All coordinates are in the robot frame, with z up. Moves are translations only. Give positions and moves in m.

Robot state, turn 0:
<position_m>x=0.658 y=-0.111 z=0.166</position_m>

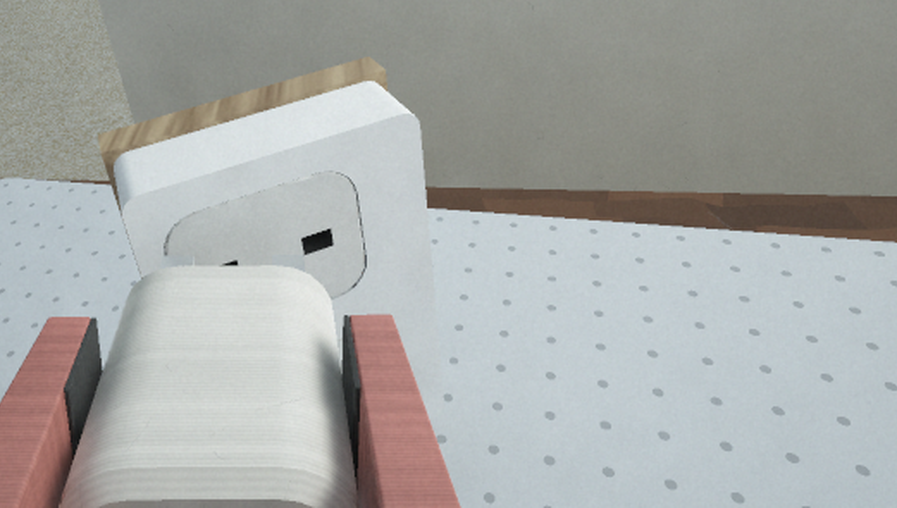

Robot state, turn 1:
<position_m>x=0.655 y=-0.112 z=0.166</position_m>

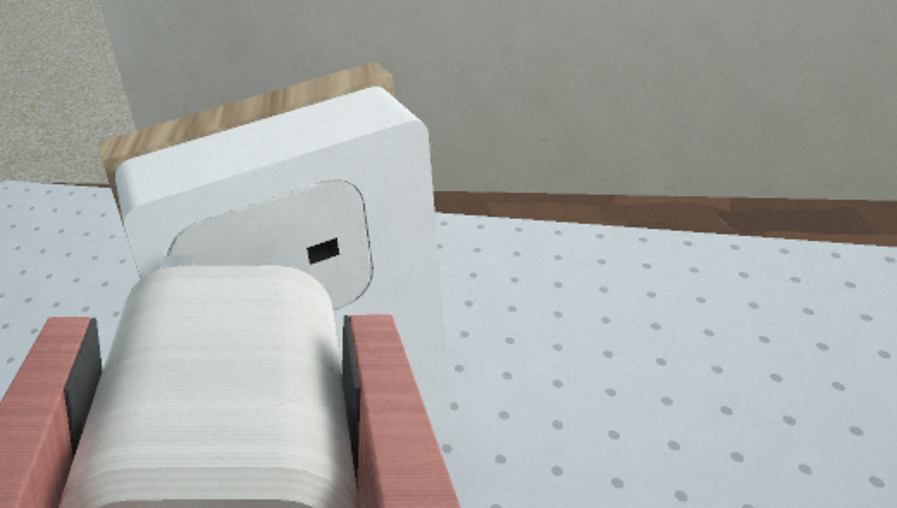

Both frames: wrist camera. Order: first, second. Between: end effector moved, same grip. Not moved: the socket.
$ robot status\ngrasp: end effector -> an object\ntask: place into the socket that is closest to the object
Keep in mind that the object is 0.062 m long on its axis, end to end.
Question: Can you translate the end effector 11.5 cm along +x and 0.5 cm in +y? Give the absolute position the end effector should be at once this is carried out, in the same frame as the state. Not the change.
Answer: x=0.770 y=-0.107 z=0.166
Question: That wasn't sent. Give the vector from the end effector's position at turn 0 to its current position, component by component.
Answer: x=-0.003 y=-0.001 z=0.000
